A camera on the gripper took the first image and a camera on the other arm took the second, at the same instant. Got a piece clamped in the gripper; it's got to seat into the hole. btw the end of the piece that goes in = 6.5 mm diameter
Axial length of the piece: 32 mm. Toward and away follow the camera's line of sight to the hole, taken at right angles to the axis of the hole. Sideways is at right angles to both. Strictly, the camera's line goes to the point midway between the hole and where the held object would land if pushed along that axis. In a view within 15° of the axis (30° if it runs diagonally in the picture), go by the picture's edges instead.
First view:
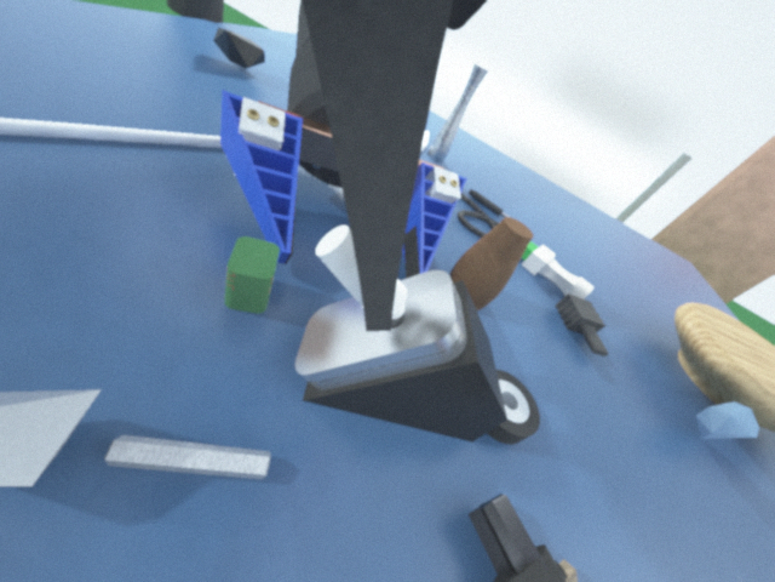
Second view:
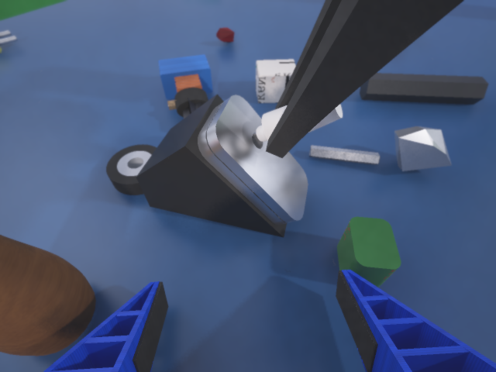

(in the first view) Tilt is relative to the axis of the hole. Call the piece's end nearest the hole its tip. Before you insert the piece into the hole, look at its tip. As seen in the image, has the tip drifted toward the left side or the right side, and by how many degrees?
The right side, 7 degrees
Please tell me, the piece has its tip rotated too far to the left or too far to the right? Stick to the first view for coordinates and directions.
Too far to the right.
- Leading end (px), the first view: [396, 311]
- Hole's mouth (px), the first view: [394, 319]
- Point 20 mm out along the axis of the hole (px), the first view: [364, 276]
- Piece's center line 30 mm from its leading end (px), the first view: [336, 245]
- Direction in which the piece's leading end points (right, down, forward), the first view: [0.54, 0.61, 0.58]
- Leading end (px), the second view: [259, 134]
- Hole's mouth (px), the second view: [257, 140]
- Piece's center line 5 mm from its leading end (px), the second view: [270, 130]
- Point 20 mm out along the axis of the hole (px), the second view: [298, 120]
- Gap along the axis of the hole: 2.9 mm
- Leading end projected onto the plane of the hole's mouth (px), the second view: [254, 137]
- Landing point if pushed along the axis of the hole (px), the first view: [400, 317]
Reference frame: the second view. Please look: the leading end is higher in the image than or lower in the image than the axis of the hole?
Higher
